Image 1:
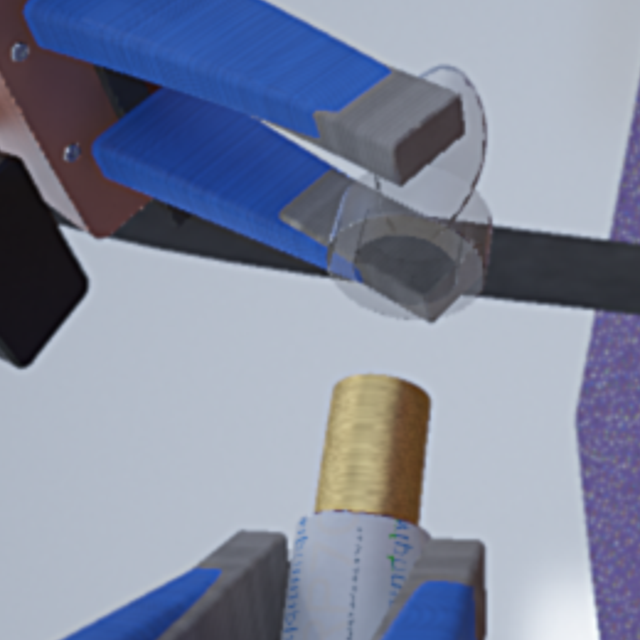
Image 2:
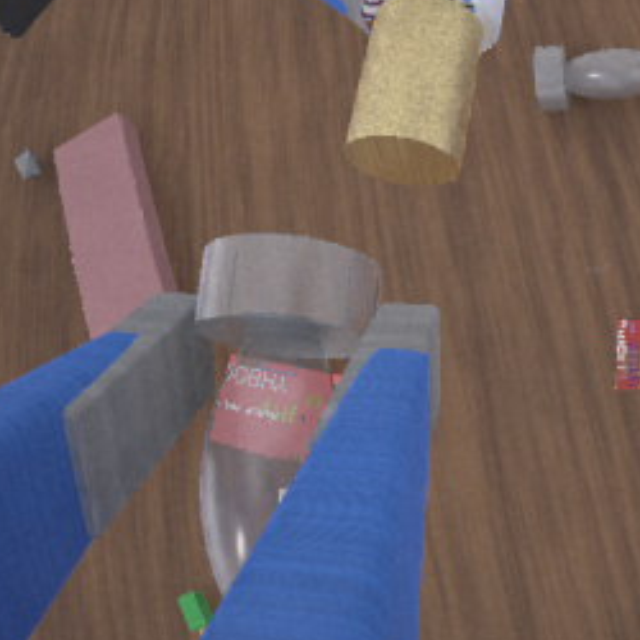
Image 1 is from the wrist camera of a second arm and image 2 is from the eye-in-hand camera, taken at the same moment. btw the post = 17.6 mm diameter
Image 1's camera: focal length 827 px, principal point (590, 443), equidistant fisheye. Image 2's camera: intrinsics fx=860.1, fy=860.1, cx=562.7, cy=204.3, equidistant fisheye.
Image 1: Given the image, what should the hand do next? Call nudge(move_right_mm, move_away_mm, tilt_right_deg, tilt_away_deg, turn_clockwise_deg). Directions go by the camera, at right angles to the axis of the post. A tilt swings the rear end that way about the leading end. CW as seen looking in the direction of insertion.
nudge(-0.7, 15.6, -1, -5, 0)
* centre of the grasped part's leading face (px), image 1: (405, 271)
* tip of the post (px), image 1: (381, 398)
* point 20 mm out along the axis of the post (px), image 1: (396, 301)
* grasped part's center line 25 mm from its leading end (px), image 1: (426, 170)
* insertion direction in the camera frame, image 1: [-0.02, 0.91, -0.41]
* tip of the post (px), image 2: (401, 162)
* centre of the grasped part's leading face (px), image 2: (292, 263)
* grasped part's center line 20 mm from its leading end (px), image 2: (279, 395)
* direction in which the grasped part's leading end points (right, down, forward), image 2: [0.01, -0.93, 0.37]
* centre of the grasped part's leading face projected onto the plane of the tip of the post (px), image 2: (313, 165)
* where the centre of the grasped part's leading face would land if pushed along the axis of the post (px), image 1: (392, 354)
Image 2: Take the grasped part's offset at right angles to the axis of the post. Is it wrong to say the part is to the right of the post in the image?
Yes
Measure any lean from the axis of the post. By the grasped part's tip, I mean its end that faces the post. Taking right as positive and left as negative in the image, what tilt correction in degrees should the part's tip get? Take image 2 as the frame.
5.0°
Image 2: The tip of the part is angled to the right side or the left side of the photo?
It is angled to the left side.
